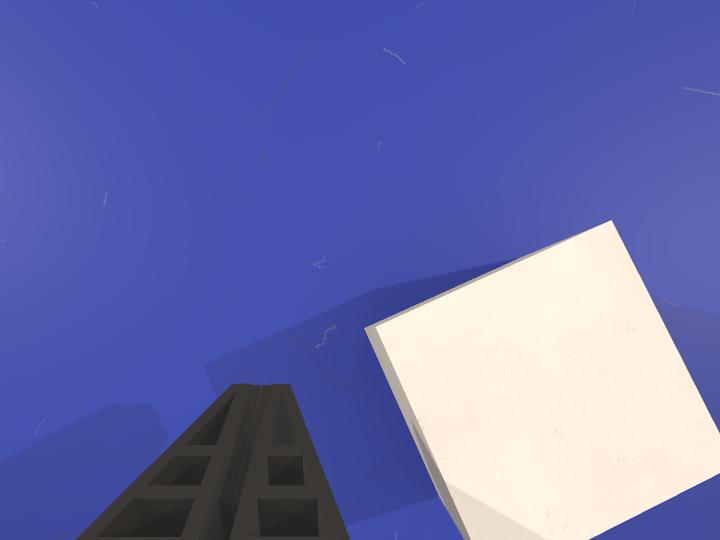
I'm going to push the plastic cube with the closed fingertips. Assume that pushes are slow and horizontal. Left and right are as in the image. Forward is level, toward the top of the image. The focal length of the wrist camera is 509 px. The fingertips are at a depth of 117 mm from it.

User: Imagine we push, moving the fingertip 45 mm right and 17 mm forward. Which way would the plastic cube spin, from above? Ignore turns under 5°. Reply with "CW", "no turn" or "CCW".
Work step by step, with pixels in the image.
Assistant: The push goes from [262, 408] to [456, 333].
In the image, it goes mostly right.
The center of mass is at [510, 382]. Projected to the push's height, it's at [542, 391].
The push's line passes above the center of mass.
Pushing right, above the center of mass, turns it clockwise.
Answer: CW

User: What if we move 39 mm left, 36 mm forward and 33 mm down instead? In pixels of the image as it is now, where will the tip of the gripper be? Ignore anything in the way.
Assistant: [153, 269]

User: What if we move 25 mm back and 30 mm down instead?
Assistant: [277, 483]
